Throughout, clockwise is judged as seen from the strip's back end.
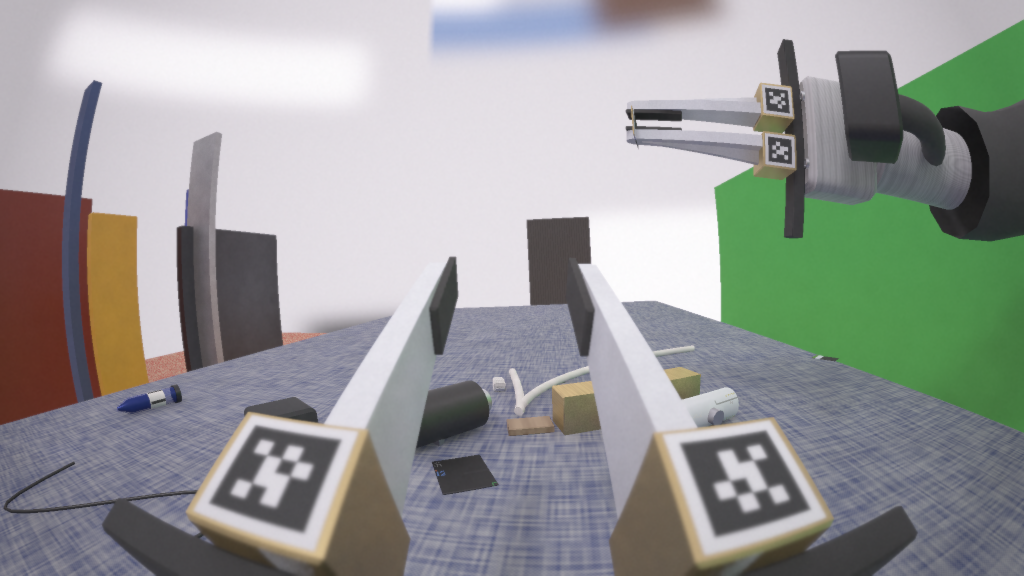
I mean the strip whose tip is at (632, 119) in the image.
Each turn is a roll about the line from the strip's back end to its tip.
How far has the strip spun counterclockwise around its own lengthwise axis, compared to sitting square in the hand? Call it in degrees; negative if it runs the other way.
-5
